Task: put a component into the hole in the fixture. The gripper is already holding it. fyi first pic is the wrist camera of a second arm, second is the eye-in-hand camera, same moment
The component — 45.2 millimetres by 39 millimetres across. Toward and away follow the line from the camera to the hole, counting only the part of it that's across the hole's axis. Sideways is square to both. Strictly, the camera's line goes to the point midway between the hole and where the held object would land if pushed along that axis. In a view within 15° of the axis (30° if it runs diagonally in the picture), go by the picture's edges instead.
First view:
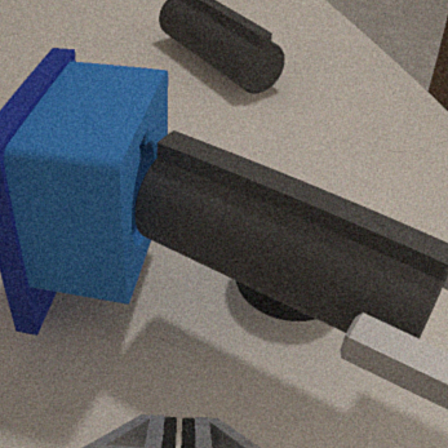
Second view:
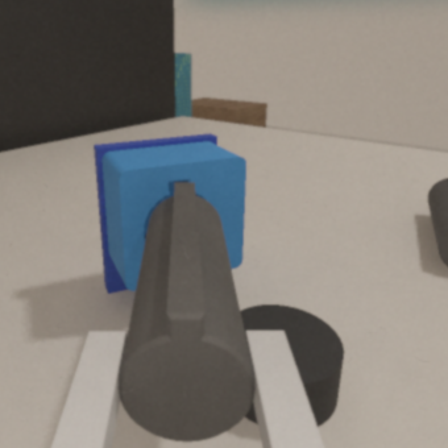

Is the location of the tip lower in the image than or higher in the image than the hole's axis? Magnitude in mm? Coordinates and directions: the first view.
Higher, 2.1 mm
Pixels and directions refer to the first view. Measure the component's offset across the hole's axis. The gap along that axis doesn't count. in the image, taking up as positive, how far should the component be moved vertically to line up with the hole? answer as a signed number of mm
-2.1 mm
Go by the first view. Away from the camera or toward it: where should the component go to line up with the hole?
Away from it
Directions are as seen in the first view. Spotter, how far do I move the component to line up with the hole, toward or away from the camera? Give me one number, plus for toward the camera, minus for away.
-1.5 mm
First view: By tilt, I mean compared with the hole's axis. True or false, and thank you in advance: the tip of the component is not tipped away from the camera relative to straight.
False
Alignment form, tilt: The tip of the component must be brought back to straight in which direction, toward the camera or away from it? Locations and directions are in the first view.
The tip must be brought back 18° toward the camera.
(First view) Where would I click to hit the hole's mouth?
(145, 193)
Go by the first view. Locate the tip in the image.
(162, 190)
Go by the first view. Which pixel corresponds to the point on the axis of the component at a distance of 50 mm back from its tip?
(276, 240)
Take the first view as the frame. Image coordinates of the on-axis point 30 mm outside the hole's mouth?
(220, 204)
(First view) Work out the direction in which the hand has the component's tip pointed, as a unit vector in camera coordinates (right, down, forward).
[-0.84, -0.40, 0.36]
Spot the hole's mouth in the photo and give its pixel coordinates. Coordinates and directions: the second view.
(179, 227)
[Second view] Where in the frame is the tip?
(185, 227)
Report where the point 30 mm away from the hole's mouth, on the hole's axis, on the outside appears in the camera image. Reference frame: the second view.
(202, 250)
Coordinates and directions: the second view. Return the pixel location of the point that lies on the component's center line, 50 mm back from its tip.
(185, 277)
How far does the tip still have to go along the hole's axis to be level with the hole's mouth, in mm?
7.0 mm
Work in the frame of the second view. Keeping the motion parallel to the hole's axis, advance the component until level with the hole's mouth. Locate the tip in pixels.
(180, 222)
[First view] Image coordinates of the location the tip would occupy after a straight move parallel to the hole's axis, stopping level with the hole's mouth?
(145, 187)
